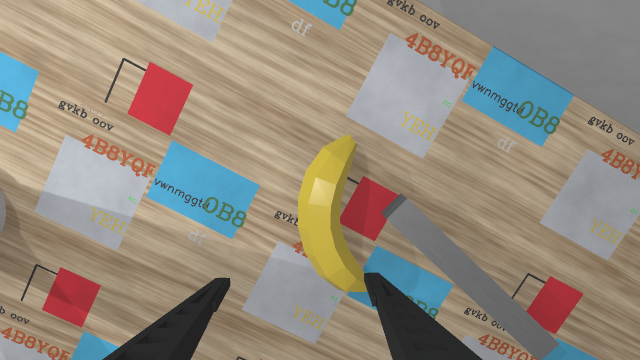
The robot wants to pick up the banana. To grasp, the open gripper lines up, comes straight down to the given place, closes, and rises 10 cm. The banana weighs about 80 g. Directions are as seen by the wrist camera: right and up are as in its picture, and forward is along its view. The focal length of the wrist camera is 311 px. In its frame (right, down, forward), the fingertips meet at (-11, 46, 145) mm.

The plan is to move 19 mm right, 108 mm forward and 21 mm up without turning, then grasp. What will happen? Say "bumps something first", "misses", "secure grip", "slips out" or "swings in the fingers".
secure grip
